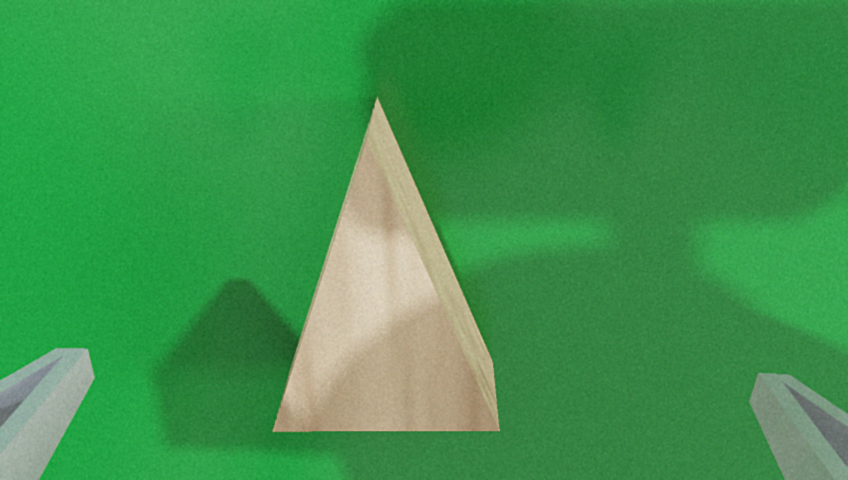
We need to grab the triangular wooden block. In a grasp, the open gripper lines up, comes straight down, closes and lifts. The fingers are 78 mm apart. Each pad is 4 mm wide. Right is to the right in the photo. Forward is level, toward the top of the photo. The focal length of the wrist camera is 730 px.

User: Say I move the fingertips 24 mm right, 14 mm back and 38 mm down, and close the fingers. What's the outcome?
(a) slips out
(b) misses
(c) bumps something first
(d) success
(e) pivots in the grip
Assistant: c

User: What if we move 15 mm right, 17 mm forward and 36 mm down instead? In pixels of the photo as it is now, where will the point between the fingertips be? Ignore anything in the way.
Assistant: (530, 133)

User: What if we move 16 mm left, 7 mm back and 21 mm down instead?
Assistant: (315, 321)

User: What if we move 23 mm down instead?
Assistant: (423, 273)

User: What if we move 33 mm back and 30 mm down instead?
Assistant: (426, 412)

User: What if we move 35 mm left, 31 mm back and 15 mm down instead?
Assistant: (201, 463)
